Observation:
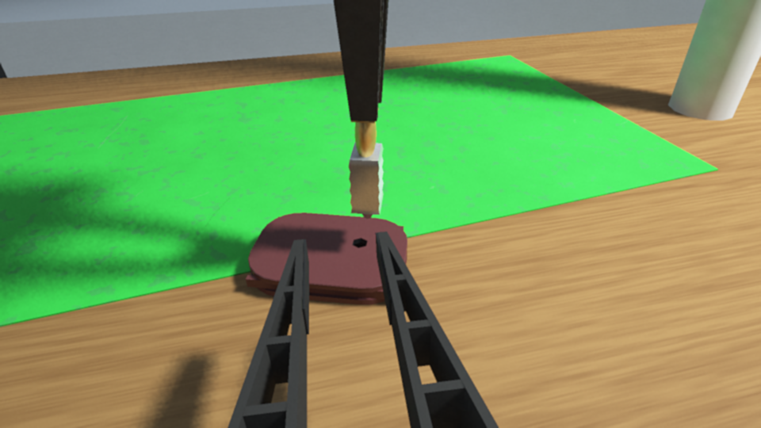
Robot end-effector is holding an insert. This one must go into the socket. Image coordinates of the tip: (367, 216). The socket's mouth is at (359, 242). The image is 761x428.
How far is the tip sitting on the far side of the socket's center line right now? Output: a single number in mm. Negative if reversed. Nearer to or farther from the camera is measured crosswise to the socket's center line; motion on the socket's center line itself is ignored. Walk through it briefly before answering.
Tip at (367, 216), socket at (359, 242)
Gap along the axis ≈ 16.2 mm
Pushed straight in, it lands at (368, 242)
Its miss has a component of 0.4 px away from the camera
Scale that way ≈ 1.22 px/mm
Offset = 0.4 / 1.22 = 0.3 mm
=> 0.3

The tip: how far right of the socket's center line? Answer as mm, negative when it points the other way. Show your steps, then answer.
Tip at (367, 216), socket at (359, 242)
Gap along the axis ≈ 16.2 mm
Pushed straight in, it lands at (368, 242)
Its miss has a component of 8.6 px right
Scale that way ≈ 1.94 px/mm
Offset = 8.6 / 1.94 = 4.4 mm
=> 4.4

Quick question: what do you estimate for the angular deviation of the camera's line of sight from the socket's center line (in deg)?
51 degrees

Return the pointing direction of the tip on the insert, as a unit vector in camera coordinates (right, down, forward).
[0.01, 0.81, 0.58]

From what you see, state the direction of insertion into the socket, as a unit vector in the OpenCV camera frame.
[0.01, 0.81, 0.58]
